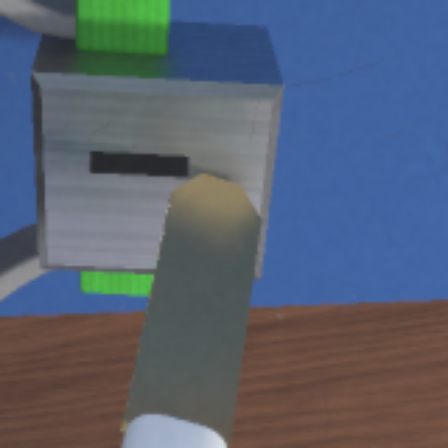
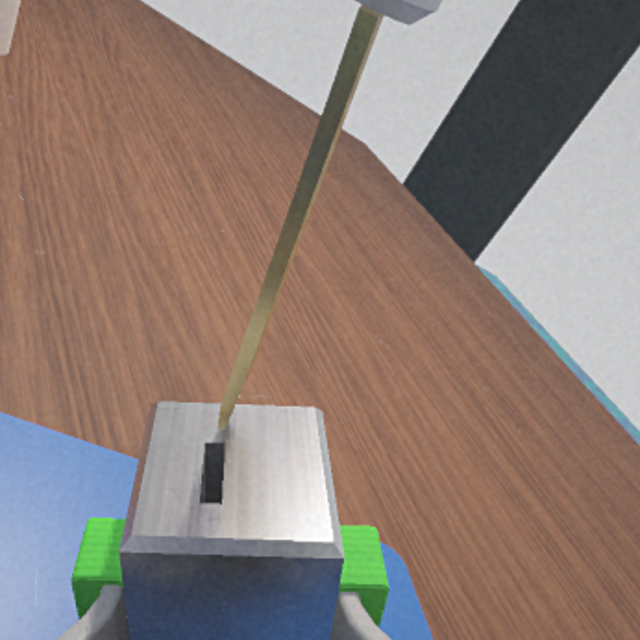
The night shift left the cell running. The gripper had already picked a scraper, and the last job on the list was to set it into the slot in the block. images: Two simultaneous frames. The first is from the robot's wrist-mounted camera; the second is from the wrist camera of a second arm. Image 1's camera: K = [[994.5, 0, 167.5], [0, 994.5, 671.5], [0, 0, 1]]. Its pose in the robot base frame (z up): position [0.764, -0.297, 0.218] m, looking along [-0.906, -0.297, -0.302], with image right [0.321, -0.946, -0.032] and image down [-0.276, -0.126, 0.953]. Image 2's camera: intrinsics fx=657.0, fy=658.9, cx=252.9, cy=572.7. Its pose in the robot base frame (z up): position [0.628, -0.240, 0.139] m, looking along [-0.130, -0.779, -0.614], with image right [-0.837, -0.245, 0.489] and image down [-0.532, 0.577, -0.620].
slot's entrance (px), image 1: [139, 164]
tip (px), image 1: [220, 181]
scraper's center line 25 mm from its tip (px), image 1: [203, 276]
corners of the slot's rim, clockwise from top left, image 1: [89, 151], [189, 156], [188, 177], [89, 172]
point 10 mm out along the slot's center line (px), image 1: [138, 185]
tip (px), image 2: [225, 418]
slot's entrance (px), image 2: [213, 471]
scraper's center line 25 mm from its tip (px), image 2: [270, 292]
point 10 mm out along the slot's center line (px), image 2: [213, 418]
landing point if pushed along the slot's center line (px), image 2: [225, 425]
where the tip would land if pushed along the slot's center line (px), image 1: [220, 178]
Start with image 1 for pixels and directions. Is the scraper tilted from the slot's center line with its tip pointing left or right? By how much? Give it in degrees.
9 degrees right
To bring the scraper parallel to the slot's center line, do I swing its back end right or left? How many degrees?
9 degrees right
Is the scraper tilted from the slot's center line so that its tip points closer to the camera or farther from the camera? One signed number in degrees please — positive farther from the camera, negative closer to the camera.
-15
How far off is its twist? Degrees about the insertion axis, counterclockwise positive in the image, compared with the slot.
-12
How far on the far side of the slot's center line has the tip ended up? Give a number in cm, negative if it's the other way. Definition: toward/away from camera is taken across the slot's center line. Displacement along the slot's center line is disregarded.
0.31
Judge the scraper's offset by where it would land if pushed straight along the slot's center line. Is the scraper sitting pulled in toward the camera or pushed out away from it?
Pushed out away from the camera, 3.1 mm.
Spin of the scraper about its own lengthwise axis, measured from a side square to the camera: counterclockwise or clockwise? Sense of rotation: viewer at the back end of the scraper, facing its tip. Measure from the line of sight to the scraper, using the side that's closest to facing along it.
clockwise
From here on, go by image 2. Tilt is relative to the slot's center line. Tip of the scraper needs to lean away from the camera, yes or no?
No
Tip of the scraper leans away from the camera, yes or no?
Yes
